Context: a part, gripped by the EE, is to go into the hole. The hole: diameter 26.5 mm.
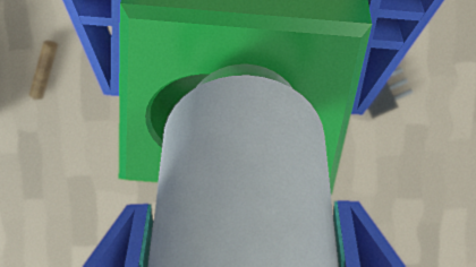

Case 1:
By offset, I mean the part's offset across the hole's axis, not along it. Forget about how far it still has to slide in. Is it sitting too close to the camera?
Yes

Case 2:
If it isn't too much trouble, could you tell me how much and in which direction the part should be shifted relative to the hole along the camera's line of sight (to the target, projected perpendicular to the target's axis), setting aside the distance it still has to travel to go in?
7.7 mm away from the camera

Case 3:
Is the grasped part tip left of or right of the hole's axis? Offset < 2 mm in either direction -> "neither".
Right

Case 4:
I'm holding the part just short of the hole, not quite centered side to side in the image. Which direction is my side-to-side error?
Rightward.

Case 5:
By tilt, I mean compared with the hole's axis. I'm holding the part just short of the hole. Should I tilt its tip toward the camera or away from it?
Toward the camera.

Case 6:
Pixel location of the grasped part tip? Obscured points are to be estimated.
[244, 108]

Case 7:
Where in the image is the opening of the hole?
[207, 120]

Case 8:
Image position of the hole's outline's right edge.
[266, 123]

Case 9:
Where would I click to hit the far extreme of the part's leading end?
[242, 150]

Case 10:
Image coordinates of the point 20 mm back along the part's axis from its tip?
[243, 167]

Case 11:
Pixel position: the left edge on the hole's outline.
[149, 118]

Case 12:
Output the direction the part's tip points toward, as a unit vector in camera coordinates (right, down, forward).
[0.01, -0.45, 0.90]

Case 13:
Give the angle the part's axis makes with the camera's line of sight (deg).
35

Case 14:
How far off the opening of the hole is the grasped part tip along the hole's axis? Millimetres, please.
3.5 mm

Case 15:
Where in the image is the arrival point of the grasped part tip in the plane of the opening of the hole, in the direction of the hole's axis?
[244, 97]
